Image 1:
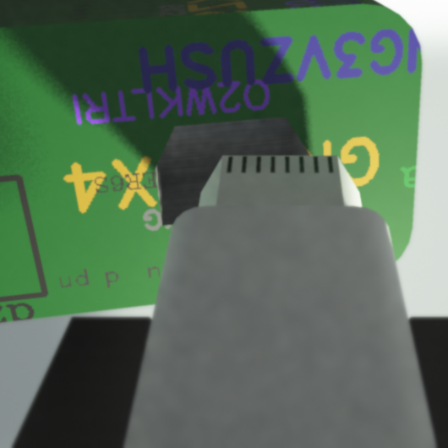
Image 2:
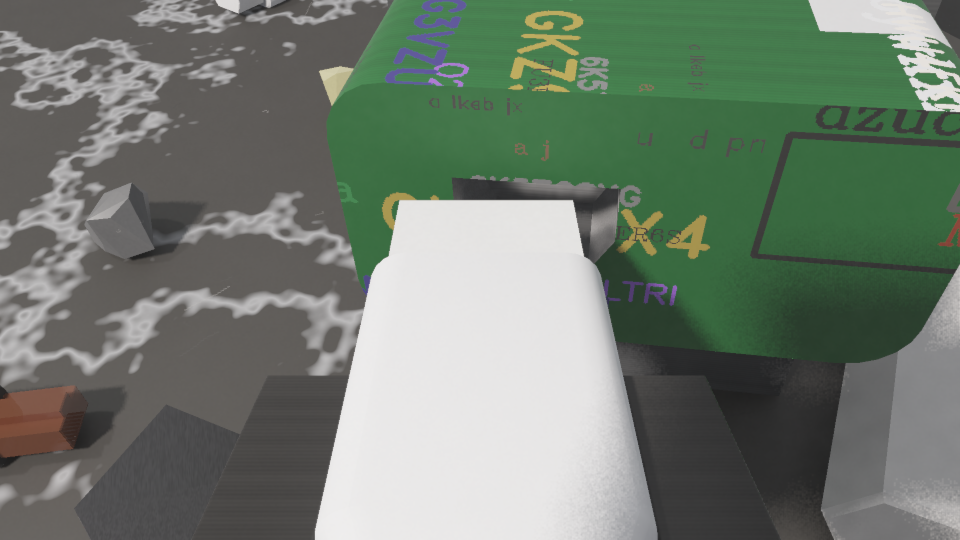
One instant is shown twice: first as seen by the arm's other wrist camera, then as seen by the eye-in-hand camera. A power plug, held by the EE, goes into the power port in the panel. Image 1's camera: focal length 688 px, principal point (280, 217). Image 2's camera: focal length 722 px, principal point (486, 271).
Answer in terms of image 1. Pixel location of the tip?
(280, 199)
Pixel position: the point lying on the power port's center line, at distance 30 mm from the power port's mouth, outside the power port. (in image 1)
(268, 302)
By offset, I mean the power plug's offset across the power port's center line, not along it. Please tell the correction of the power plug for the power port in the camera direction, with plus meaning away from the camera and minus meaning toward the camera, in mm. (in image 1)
-2.7 mm
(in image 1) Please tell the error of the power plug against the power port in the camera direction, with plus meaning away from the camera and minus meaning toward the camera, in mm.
+2.7 mm
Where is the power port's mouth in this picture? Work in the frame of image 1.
(234, 171)
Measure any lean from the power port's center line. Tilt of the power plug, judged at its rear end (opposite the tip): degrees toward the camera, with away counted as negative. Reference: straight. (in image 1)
-6°
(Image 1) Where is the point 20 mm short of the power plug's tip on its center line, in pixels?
(280, 315)
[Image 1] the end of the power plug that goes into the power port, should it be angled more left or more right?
left
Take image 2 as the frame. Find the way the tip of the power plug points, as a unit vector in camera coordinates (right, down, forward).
[0.00, -0.58, 0.81]
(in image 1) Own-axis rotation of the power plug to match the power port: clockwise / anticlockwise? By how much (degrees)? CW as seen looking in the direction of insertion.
anticlockwise, 1 deg
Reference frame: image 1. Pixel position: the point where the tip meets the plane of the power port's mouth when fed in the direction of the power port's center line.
(272, 179)
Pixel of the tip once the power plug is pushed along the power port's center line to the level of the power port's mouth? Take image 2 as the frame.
(494, 213)
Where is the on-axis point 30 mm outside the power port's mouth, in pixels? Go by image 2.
(497, 439)
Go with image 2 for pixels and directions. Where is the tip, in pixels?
(486, 247)
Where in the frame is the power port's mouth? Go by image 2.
(534, 227)
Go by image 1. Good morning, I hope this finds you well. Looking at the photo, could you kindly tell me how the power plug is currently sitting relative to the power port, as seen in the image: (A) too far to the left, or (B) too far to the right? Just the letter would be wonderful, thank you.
B
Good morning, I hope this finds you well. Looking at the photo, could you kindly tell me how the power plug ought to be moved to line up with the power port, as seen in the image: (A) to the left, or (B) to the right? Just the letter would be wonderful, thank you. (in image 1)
A
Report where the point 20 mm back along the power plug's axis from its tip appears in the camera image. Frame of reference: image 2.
(486, 368)
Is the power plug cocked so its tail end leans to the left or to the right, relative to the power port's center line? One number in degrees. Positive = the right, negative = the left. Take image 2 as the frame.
8
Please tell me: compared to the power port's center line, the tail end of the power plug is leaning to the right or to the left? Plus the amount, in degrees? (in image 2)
right, 8 deg
